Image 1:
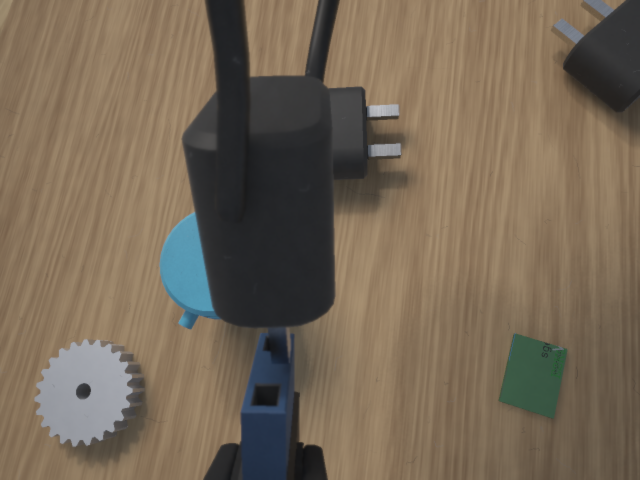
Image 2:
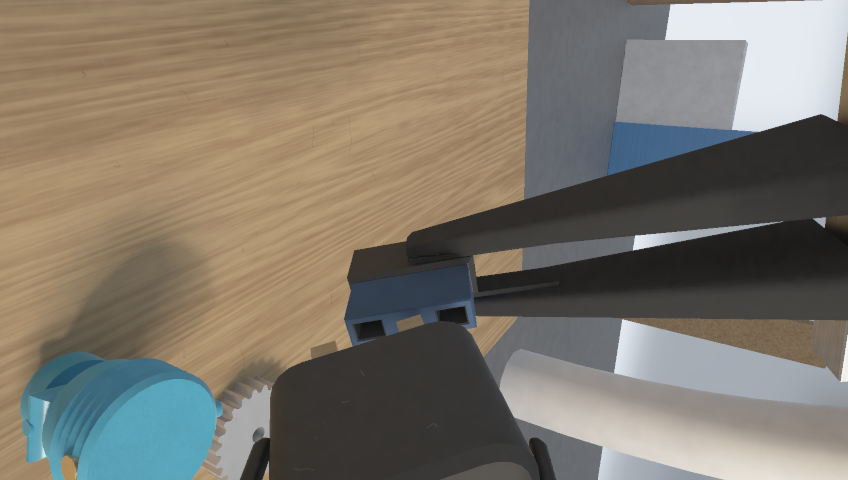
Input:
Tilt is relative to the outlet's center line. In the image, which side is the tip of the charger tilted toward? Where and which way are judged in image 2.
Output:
Left

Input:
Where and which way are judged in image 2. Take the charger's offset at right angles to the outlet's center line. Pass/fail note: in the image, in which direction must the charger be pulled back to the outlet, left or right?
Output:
Right

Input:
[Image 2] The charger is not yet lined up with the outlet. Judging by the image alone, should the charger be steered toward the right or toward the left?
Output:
Toward the right

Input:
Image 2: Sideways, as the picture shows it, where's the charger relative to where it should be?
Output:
Too far left

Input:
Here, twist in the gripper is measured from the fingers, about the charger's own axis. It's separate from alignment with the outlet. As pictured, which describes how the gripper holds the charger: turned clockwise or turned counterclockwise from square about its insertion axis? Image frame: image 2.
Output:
It's held turned counterclockwise from square.

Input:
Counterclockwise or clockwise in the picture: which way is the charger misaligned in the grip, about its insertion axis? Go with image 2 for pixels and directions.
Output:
counterclockwise
